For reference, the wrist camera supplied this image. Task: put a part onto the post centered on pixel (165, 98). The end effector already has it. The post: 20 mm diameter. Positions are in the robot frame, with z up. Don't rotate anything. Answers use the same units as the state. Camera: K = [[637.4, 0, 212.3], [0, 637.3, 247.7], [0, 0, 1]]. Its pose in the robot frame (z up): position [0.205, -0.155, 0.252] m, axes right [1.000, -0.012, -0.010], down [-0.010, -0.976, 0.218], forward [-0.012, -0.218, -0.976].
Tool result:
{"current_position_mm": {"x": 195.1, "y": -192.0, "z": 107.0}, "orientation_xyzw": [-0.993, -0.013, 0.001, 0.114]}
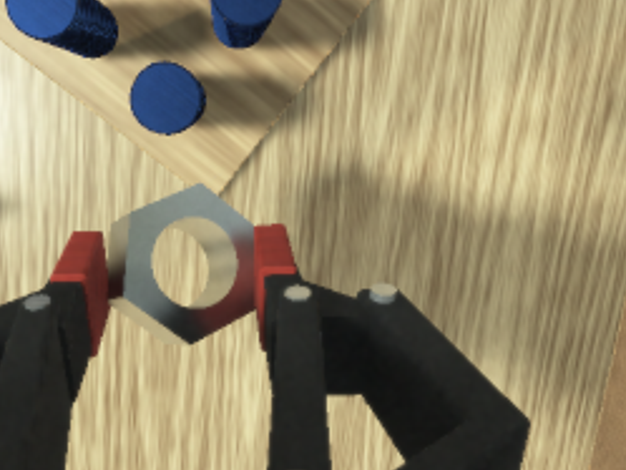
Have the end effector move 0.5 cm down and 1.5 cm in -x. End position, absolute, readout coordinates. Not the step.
{"x": 180.1, "y": -192.0, "z": 102.0}
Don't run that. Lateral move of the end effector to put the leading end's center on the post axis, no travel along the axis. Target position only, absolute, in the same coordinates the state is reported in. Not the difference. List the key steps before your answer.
Now at {"x": 195.1, "y": -192.0, "z": 107.0}
Move by {"x": -1.9, "y": 41.5, "z": 0.0}
x: 195.1 - 1.9 = 193.2
y: -192.0 + 41.5 = -150.5
z: 107.0 + 0.0 = 107.0
Answer: {"x": 193.2, "y": -150.5, "z": 107.0}
